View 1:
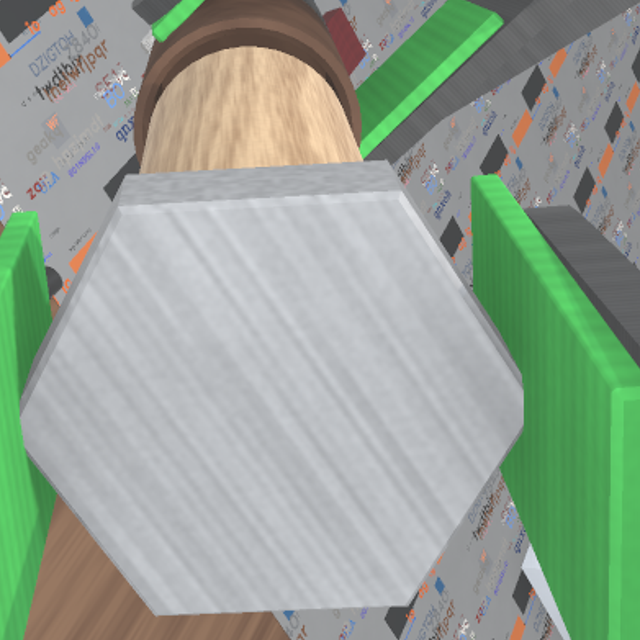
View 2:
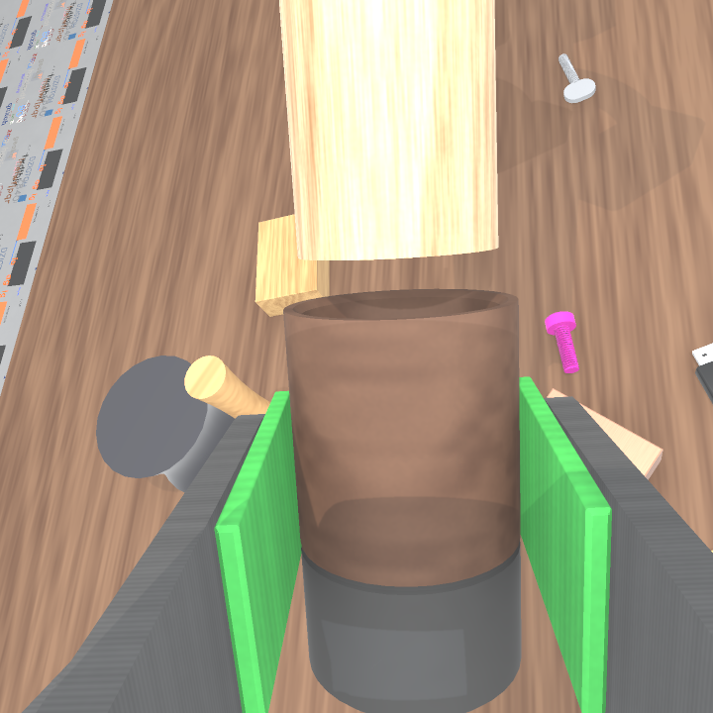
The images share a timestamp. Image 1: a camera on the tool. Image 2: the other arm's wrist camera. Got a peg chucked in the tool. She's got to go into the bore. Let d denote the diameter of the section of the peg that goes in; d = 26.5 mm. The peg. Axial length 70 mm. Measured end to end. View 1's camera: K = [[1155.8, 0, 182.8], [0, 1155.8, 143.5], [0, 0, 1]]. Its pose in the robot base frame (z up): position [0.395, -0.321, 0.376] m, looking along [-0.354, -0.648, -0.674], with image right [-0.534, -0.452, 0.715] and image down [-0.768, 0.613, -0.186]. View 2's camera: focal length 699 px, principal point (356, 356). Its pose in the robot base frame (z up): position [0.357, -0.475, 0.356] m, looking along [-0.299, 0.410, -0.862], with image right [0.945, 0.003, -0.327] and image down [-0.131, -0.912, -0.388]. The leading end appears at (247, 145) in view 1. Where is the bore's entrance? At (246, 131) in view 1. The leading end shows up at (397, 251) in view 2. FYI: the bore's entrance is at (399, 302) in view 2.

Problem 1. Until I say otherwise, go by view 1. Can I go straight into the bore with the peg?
Yes. It's lined up and straight, so slide it straight in.
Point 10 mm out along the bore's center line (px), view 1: (248, 152)
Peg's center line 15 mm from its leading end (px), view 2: (392, 135)
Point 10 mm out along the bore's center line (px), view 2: (396, 227)
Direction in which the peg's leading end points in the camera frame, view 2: [0.06, 0.98, 0.20]
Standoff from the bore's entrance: 6.8 mm
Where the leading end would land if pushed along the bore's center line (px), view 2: (399, 302)
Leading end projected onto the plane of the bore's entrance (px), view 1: (247, 131)

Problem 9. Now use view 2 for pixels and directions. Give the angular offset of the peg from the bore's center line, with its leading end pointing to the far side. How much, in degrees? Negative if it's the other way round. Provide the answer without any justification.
0
